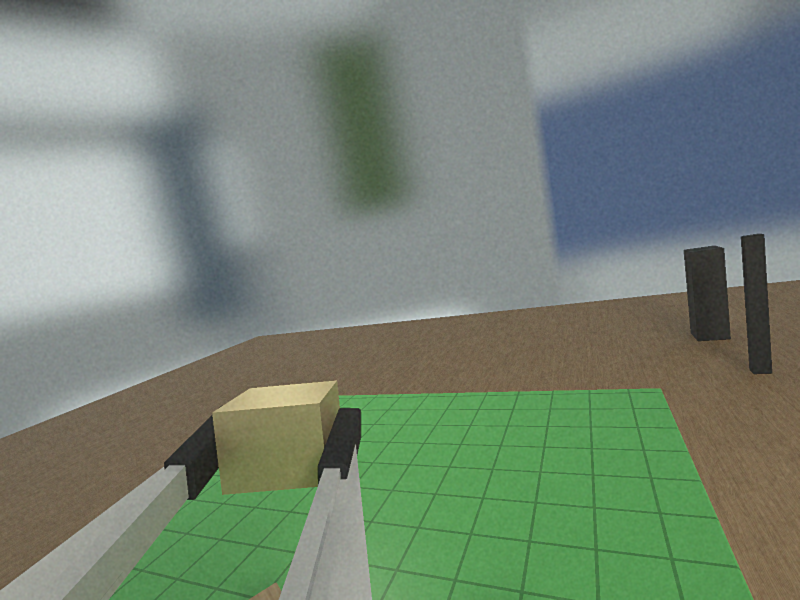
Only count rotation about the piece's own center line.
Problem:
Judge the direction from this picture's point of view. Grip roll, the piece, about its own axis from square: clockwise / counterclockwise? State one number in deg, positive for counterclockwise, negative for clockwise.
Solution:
6.3
